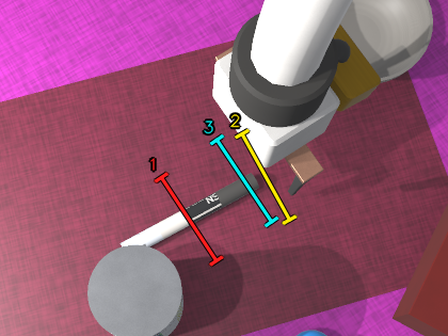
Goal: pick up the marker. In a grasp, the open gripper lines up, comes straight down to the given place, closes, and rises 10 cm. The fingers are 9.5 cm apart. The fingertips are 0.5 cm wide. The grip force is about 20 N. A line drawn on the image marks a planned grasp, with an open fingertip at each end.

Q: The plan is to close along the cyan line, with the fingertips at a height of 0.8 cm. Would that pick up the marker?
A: Yes
